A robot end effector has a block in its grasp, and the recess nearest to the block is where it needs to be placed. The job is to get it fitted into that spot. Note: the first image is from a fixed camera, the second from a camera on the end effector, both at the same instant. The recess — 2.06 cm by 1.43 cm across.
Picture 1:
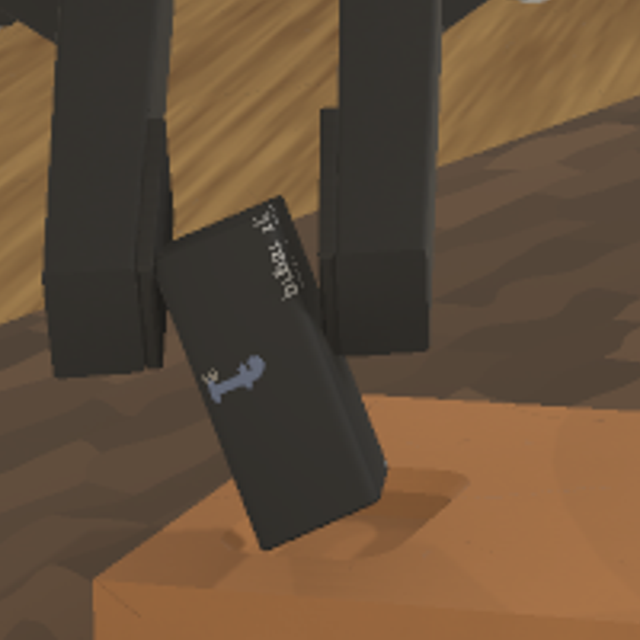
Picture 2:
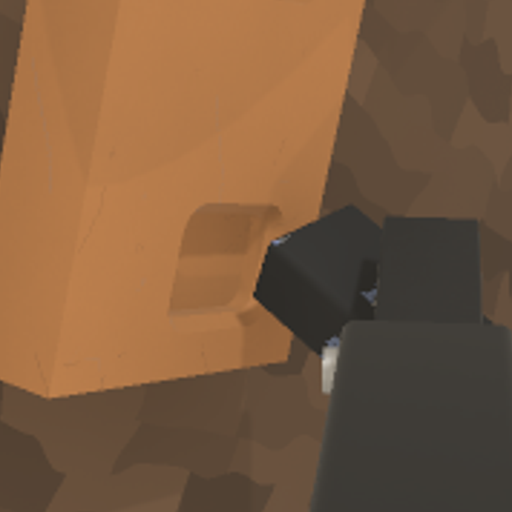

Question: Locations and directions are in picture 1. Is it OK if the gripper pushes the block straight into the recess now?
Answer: No. Tilt the block's tail end 19.2° right and 10.9° closer to the camera, pivoting on its tip. Turn it 24.1° clockwise, as seen from its tail end. Shift the block 1.9 mm right and 11.7 mm farther from the camera. Then slide it straight in.

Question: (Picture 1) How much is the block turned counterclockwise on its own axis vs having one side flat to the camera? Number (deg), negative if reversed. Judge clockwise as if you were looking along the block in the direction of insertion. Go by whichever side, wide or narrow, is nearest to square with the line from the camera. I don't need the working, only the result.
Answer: -7.0

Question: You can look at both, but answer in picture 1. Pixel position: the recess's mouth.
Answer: (348, 509)

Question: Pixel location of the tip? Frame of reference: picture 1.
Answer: (327, 510)

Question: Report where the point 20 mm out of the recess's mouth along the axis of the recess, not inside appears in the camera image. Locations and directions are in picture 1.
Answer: (341, 303)

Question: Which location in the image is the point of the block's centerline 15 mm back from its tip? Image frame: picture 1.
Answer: (268, 357)

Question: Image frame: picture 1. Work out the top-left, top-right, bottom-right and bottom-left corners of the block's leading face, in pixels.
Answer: (276, 518), (390, 468), (381, 501), (260, 555)

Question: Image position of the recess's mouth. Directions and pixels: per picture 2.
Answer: (228, 267)

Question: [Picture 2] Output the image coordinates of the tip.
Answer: (303, 249)

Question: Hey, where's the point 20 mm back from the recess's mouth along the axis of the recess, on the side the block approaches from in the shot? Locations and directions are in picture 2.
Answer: (353, 307)

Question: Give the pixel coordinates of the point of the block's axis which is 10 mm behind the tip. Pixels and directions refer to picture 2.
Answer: (352, 292)

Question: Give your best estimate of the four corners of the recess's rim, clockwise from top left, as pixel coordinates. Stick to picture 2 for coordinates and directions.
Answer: (194, 216), (279, 217), (259, 313), (173, 321)

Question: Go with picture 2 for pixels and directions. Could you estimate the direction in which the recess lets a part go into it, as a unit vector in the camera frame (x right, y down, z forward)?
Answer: [-0.87, -0.30, 0.38]

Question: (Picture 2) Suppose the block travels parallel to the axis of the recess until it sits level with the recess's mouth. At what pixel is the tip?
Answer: (278, 242)

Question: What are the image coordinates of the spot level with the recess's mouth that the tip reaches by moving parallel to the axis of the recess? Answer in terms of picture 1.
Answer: (329, 555)
